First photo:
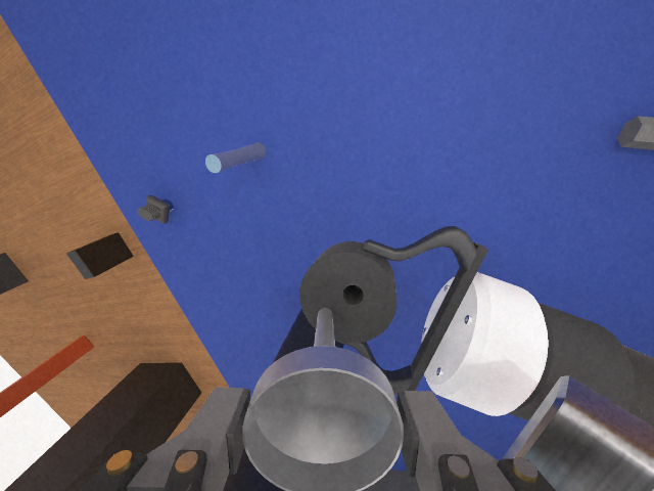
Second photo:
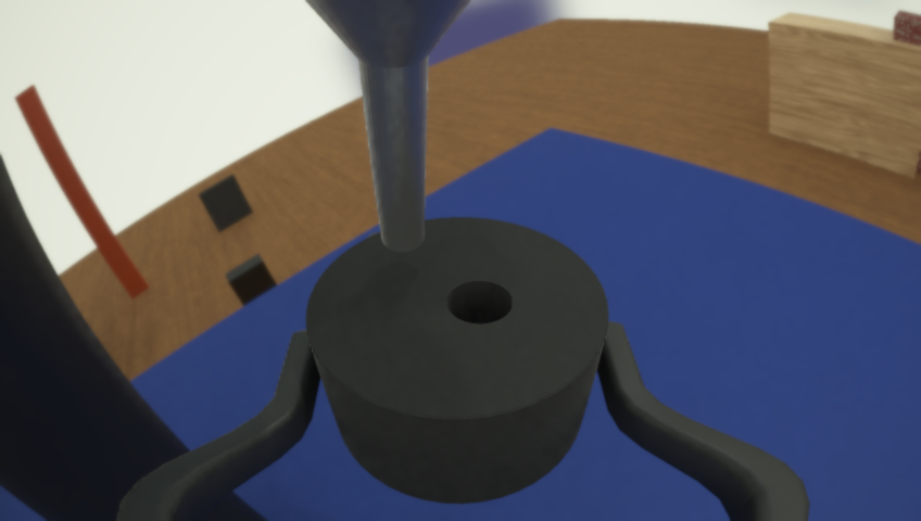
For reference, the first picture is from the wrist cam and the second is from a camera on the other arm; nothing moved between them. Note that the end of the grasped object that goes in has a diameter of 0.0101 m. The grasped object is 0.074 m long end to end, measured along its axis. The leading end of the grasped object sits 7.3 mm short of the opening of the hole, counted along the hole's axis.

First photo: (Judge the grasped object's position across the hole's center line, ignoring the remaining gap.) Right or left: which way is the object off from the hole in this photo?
It's off to the left.

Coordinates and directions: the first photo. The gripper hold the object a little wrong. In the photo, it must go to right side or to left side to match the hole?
Right side

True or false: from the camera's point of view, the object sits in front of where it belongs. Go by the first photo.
False

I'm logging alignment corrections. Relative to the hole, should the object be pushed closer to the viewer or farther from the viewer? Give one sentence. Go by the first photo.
It should be pushed closer to the viewer.

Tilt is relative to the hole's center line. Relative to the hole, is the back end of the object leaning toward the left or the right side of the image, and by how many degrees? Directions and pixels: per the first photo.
Toward the right side, 11 degrees

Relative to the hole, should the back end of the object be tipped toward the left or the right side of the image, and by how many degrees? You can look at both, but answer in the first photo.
Toward the left side, 11 degrees
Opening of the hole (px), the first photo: (353, 295)
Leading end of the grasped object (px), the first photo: (325, 314)
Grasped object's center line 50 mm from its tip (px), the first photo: (324, 378)
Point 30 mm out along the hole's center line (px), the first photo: (346, 320)
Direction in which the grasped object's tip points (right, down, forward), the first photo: [0.00, -0.24, 0.97]
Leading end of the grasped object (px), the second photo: (403, 236)
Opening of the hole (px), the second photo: (479, 301)
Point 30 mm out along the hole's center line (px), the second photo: (480, 142)
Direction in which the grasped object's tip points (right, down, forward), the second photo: [-0.04, 0.69, 0.72]
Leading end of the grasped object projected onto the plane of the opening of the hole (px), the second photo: (406, 267)
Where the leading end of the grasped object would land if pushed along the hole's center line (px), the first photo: (327, 308)

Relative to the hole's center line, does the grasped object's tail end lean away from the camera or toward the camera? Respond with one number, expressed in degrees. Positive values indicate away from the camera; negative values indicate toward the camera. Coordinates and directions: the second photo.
-11

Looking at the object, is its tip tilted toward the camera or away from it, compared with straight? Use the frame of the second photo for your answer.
away
